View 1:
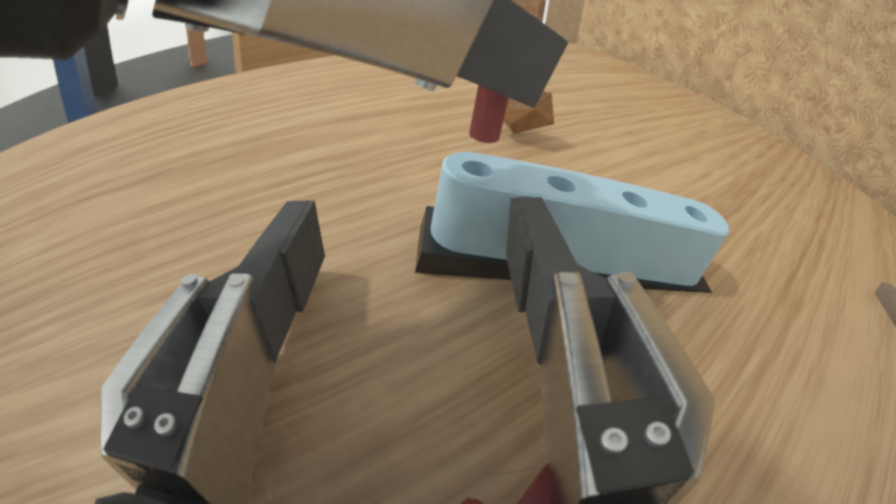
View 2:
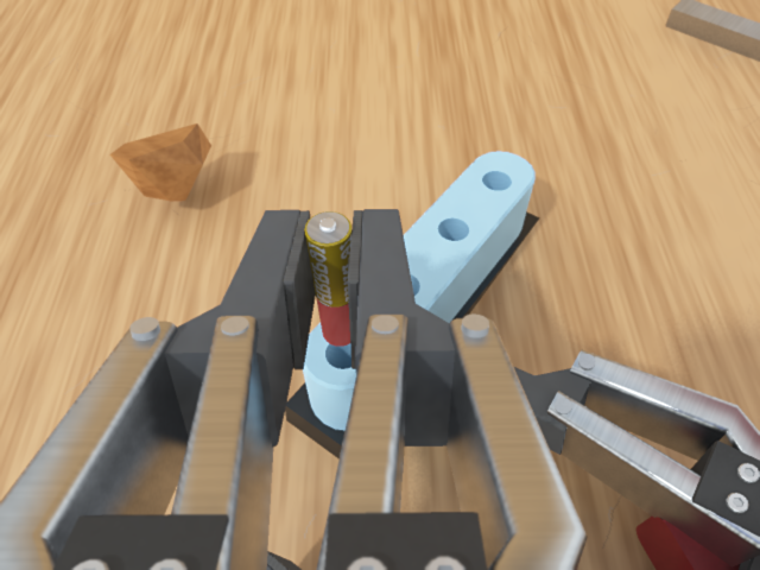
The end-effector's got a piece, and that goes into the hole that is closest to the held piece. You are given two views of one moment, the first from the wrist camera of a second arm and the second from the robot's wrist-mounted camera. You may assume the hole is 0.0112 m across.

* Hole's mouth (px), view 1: [477, 168]
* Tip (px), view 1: [483, 136]
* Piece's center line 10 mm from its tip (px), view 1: [489, 110]
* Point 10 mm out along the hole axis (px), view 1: [483, 143]
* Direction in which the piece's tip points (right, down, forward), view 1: [-0.15, 0.75, 0.64]
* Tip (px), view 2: [340, 331]
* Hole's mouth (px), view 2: [343, 352]
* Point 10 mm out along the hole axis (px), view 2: [341, 334]
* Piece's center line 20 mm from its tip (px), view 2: [335, 290]
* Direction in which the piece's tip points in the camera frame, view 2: [0.00, 0.59, 0.80]
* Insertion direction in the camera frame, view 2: [0.01, 0.61, 0.79]
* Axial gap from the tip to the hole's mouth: 12.3 mm
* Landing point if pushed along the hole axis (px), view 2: [343, 353]
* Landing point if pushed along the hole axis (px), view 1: [476, 168]

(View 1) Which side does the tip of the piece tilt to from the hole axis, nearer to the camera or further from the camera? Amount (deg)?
1° further
